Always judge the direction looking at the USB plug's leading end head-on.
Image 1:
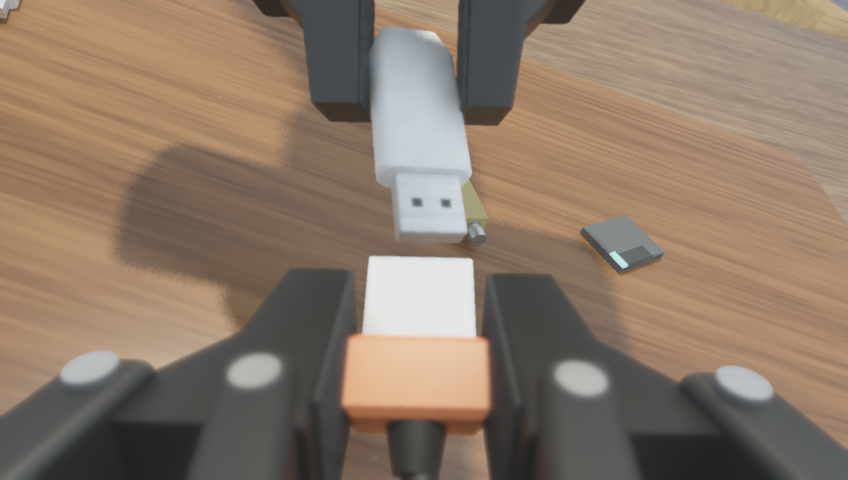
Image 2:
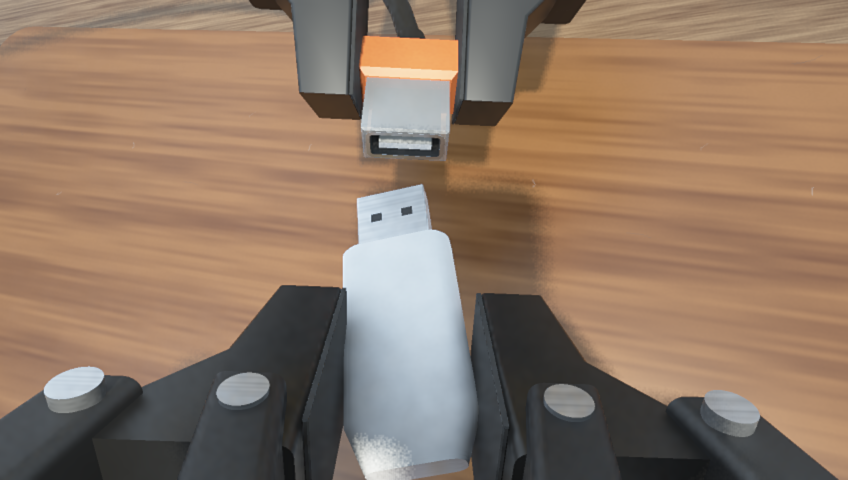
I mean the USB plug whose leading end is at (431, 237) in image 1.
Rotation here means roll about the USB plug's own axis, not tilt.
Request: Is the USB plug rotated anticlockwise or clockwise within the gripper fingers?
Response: clockwise
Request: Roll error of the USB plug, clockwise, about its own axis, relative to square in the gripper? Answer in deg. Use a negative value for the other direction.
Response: 14
